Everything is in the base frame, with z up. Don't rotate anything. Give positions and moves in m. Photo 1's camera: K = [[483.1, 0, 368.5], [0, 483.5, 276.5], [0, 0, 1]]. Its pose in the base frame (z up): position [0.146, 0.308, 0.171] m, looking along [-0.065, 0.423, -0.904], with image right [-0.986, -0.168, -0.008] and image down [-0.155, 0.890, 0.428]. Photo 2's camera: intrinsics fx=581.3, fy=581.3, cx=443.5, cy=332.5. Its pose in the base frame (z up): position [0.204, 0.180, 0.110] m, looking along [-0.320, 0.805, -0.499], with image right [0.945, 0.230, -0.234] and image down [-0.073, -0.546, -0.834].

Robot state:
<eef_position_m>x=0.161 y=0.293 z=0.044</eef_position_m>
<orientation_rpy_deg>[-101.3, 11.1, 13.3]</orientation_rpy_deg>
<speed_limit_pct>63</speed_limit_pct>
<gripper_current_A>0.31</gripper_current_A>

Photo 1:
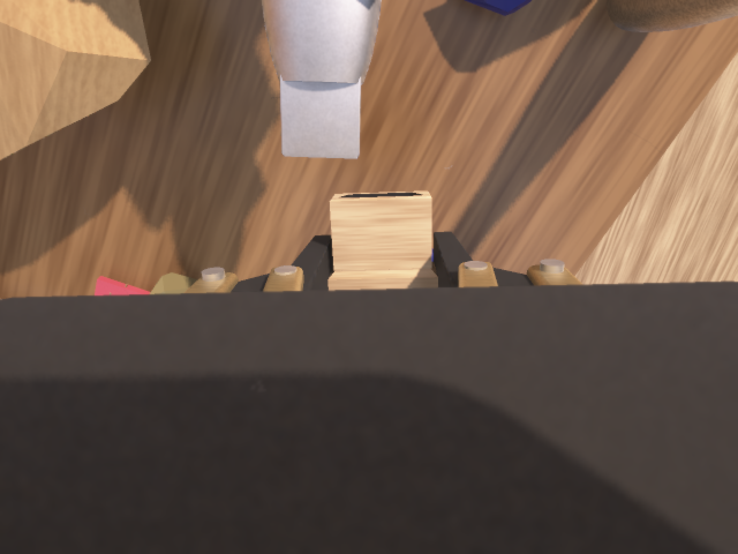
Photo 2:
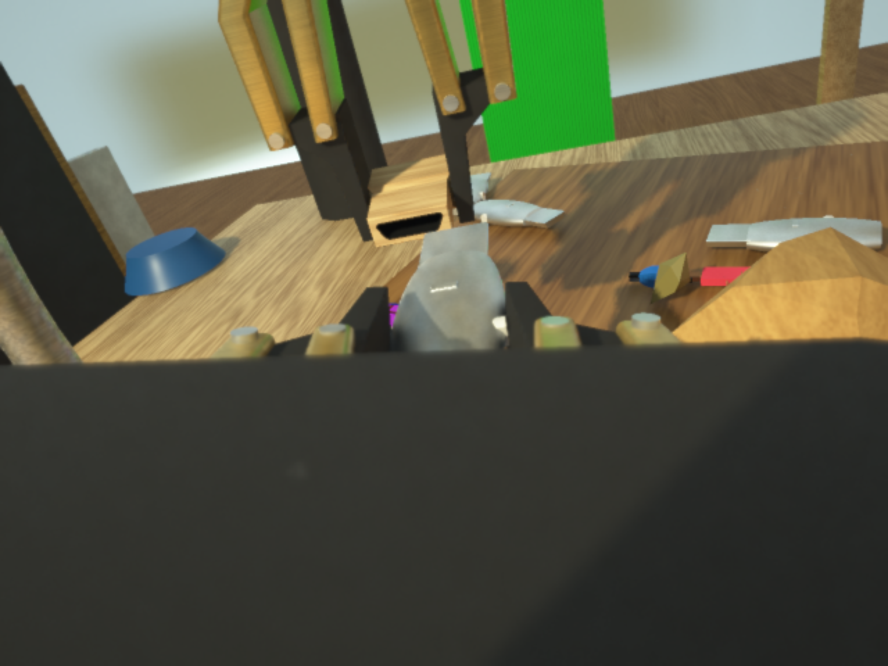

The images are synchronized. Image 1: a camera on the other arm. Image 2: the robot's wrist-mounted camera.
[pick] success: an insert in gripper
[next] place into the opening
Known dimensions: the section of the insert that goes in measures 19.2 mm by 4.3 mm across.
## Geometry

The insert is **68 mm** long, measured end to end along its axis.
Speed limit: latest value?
63%
